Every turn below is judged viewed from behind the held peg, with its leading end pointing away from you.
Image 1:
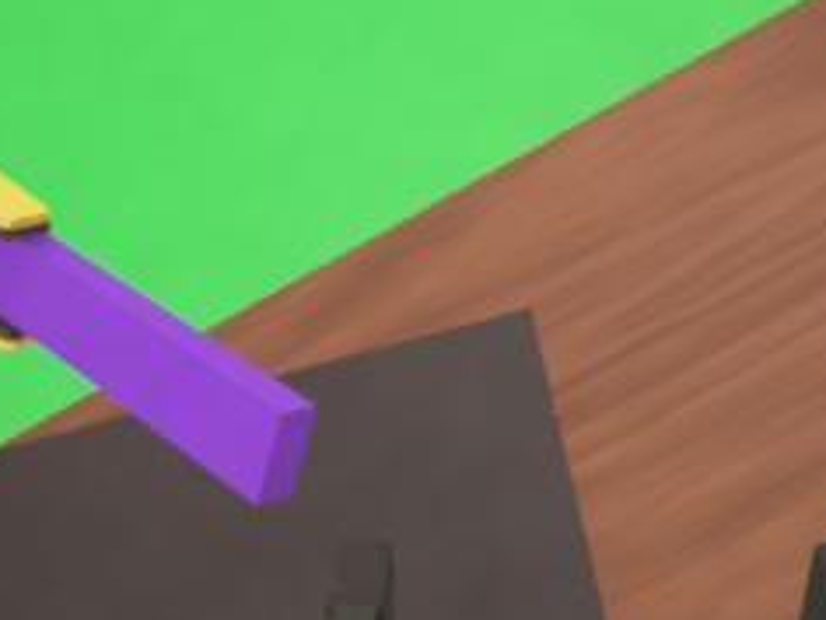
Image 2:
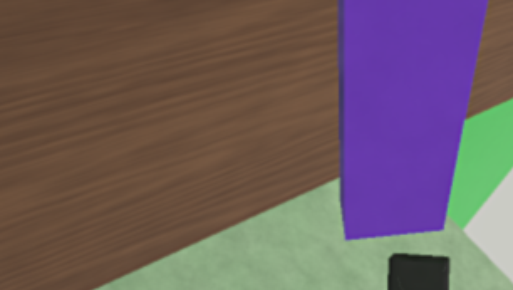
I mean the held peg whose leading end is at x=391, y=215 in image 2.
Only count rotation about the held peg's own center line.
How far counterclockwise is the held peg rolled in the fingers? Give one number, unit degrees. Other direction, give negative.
9
